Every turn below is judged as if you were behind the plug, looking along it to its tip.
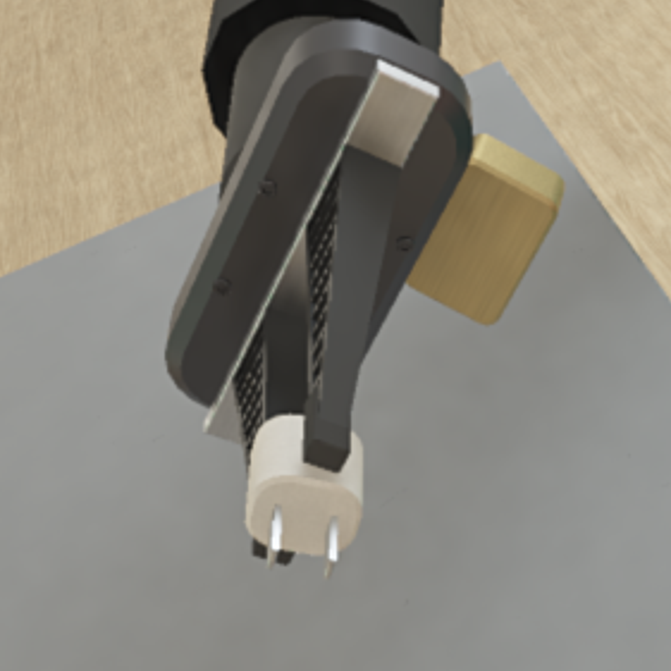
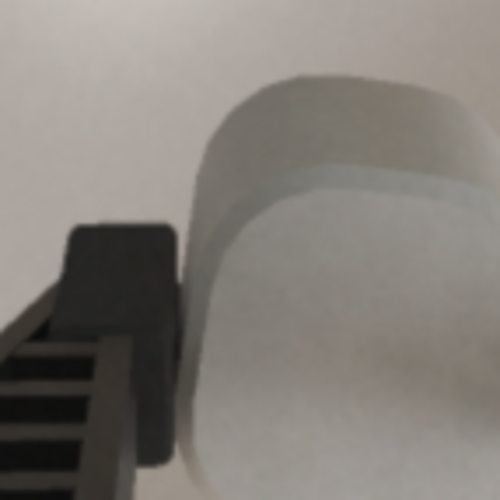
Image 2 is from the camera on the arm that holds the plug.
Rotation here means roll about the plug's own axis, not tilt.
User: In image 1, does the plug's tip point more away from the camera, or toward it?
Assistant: Toward

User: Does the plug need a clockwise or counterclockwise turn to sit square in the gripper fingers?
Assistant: Counterclockwise

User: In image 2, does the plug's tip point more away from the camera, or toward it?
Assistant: Away
